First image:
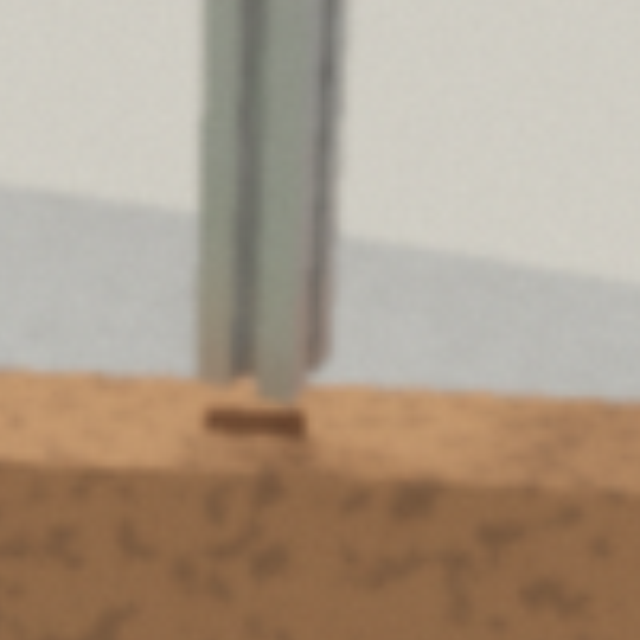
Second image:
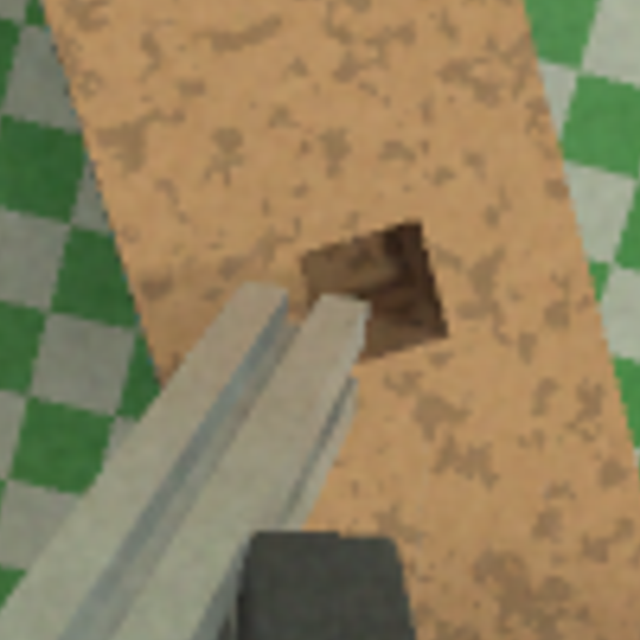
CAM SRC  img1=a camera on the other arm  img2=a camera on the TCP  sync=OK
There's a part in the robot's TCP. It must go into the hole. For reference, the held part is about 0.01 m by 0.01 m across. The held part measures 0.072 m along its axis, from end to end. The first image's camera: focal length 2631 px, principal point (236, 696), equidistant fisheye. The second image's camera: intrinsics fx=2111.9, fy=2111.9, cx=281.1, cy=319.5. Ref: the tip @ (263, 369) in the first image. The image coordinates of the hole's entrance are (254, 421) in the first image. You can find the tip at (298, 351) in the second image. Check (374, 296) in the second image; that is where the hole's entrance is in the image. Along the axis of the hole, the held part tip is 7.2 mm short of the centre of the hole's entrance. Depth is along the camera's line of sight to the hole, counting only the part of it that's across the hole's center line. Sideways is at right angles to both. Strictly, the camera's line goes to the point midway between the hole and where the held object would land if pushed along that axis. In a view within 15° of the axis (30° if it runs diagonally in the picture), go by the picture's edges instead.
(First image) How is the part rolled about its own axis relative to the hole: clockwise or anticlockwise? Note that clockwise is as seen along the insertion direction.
clockwise

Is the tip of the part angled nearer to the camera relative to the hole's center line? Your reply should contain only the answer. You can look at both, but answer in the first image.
no

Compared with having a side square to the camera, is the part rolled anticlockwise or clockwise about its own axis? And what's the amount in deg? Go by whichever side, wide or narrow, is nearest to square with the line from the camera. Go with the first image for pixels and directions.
Unclear from this view: probably between 29° clockwise and 0°. A closer look or another angle would help.

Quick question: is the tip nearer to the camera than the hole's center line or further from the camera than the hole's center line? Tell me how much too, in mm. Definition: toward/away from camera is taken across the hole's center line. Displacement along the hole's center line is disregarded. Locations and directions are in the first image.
nearer, 7.4 mm

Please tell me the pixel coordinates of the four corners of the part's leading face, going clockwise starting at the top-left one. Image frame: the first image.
(237, 334), (331, 357), (291, 405), (194, 381)

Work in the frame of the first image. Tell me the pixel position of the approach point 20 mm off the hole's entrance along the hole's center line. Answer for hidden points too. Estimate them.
(264, 224)

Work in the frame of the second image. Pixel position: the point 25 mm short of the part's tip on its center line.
(229, 468)

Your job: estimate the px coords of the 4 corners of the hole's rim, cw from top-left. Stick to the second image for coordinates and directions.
(296, 254), (419, 218), (450, 336), (330, 372)

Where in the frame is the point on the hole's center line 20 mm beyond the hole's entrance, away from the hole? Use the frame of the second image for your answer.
(412, 358)

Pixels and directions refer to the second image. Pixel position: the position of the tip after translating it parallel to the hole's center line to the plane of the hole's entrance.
(289, 328)

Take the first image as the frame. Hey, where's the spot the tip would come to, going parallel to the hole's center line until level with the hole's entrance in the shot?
(260, 441)

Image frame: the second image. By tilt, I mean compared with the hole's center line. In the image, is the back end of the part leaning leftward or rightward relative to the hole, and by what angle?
Leftward, 17°

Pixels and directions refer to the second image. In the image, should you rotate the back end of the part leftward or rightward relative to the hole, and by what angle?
Rightward, 17°
